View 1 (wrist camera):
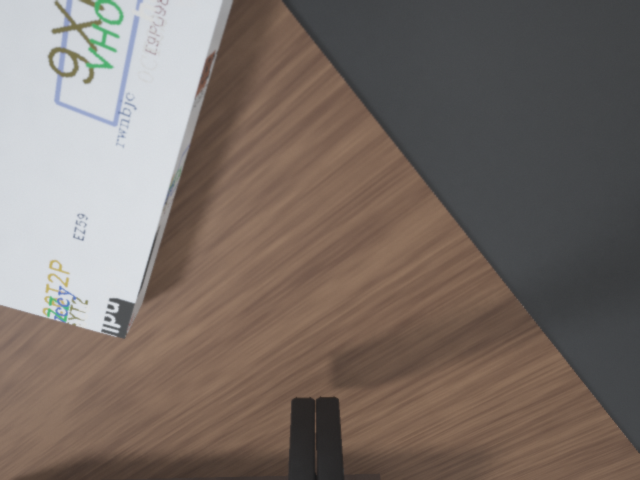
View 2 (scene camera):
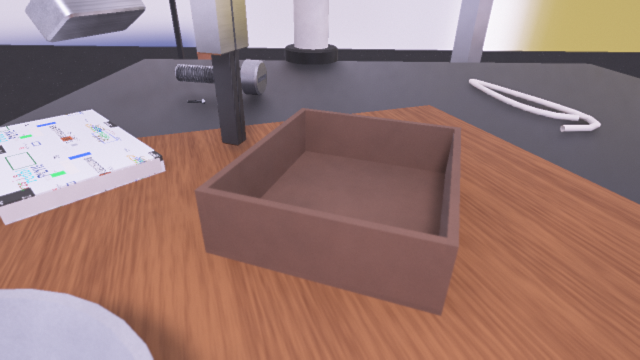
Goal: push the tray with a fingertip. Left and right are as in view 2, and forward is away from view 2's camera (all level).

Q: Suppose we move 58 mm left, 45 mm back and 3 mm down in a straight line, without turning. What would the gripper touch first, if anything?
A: The notebook
